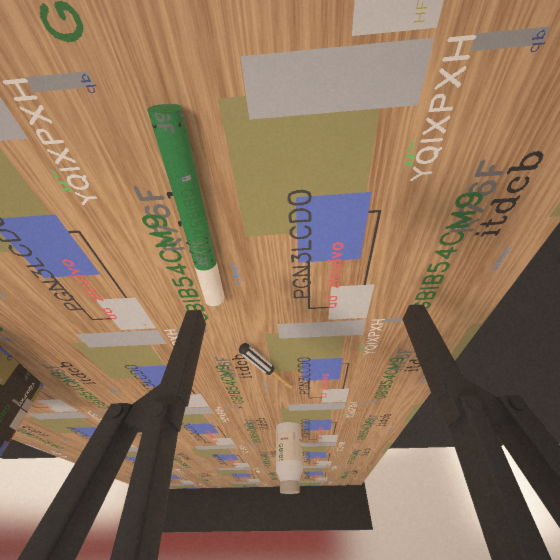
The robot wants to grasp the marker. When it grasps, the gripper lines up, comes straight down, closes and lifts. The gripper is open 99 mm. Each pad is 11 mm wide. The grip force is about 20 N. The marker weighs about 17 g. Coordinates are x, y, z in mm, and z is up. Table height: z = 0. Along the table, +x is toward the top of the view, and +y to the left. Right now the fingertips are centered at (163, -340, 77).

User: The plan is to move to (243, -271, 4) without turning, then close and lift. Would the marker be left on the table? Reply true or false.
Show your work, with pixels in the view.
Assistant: Open fingertips: (54, 90) and (262, 82)
Their height above the table: 4 mm
Way in: clear.
Between the pads: nothing. They close 2 mm to the side of it.
Answer: true

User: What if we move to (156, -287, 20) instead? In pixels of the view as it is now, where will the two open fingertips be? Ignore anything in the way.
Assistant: (141, 253) and (291, 249)

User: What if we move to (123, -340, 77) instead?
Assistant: (216, 358) and (383, 354)

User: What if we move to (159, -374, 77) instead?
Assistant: (273, 322) and (471, 317)

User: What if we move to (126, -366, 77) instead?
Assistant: (260, 355) and (430, 351)
